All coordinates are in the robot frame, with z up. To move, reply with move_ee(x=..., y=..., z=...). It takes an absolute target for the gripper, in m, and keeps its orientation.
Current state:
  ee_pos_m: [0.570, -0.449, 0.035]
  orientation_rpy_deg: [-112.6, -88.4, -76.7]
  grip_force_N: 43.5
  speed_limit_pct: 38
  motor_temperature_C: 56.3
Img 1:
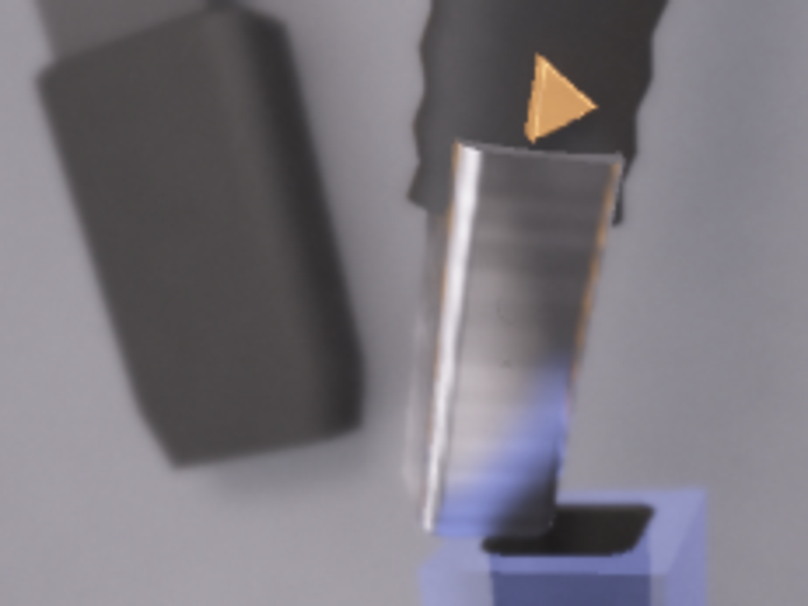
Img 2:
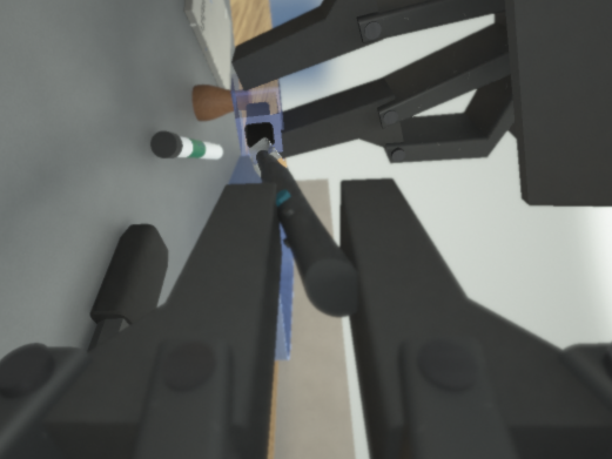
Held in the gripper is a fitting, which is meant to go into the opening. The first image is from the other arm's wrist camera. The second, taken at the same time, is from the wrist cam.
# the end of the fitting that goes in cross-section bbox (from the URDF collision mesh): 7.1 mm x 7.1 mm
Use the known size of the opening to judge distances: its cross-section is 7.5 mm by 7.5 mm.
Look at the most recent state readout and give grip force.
43.5 N
